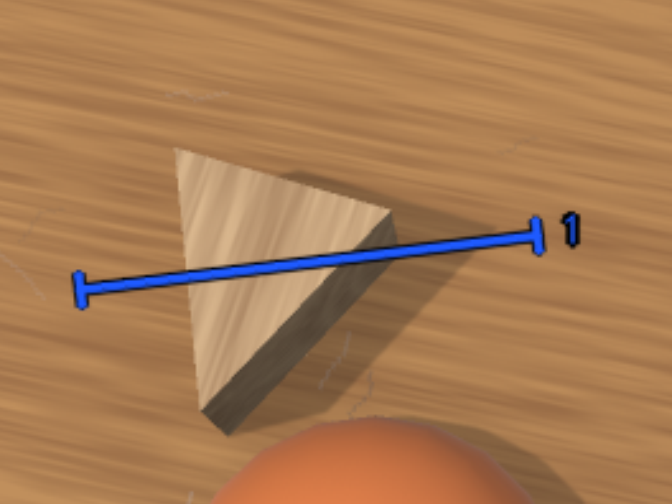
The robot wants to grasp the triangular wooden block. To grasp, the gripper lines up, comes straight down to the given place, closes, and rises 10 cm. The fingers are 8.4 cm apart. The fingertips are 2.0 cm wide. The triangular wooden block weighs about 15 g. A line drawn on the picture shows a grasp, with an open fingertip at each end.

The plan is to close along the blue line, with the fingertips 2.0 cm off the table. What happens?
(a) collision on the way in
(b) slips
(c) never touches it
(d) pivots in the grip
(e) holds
e
